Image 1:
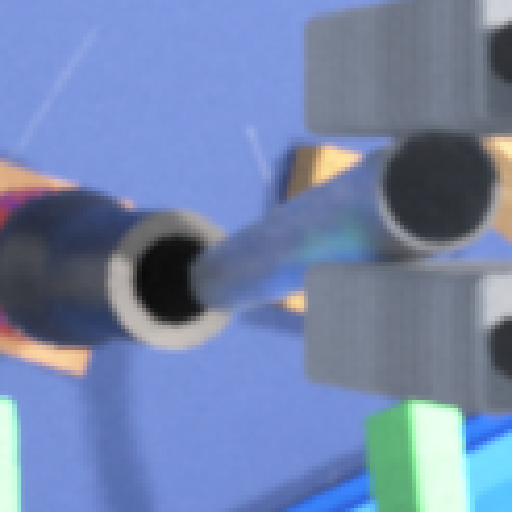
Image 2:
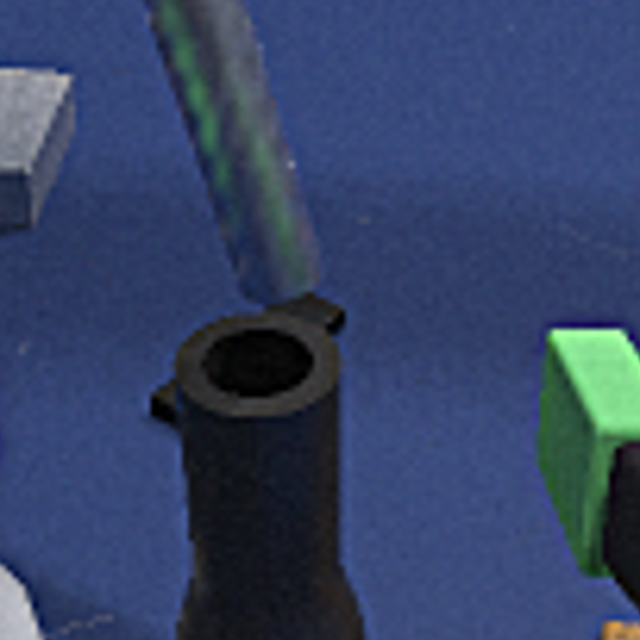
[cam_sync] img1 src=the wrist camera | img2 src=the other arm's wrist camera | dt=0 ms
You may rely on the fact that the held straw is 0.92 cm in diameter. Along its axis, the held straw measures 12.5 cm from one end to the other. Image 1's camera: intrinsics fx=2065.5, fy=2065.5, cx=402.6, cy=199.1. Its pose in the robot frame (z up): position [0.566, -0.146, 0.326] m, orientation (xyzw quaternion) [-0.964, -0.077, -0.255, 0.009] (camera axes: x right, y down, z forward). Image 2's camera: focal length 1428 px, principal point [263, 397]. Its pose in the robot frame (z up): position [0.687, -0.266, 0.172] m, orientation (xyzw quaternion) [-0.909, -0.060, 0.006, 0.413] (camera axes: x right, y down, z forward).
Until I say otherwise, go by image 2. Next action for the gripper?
Tilt the held straw's back end 13.6° right and 4.9° toward the camera, pivoting on its leading end. Move the held straw 3.1 mm left. Then guide it straight in.
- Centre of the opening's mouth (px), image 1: [176, 279]
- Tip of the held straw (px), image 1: [225, 278]
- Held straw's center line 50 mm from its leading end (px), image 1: [283, 254]
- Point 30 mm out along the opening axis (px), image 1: [258, 288]
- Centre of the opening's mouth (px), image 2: [257, 362]
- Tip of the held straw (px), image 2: [282, 279]
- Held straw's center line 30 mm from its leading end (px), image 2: [198, 16]
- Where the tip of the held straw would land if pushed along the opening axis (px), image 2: [285, 357]
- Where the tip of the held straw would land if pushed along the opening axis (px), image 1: [198, 275]
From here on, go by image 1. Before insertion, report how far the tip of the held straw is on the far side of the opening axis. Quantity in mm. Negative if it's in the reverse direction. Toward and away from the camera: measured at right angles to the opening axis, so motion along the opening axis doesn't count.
3.0
